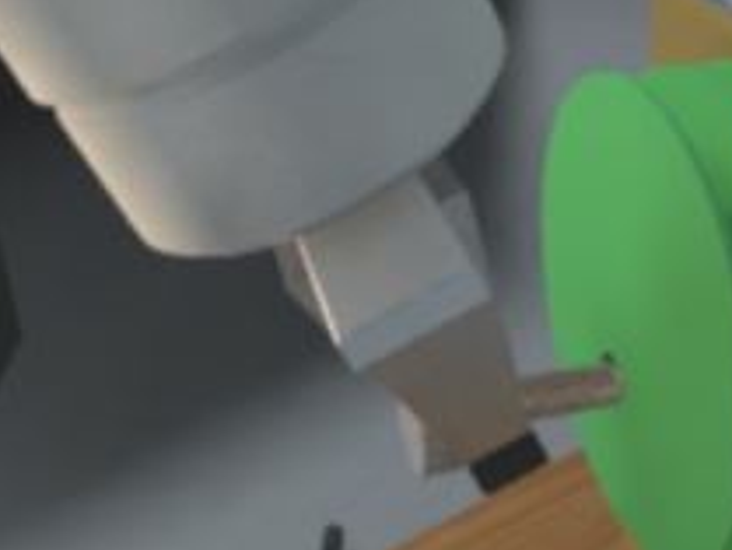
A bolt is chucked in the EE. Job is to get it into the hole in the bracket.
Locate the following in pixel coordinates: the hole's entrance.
(610, 376)
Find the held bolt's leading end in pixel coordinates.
(613, 383)
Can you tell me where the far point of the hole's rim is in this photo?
(602, 378)
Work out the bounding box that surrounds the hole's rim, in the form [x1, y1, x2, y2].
[601, 351, 620, 401]
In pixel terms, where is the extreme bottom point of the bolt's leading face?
(617, 405)
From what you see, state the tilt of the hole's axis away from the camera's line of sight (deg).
70 degrees
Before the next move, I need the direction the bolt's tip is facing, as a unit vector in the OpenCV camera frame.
[0.95, -0.18, 0.24]
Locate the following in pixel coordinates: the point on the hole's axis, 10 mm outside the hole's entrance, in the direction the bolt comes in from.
(567, 385)
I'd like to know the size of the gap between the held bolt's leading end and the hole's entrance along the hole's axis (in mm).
1.4 mm
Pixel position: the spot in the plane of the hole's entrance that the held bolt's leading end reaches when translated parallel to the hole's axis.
(619, 382)
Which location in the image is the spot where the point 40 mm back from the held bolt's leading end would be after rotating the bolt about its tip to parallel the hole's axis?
(431, 421)
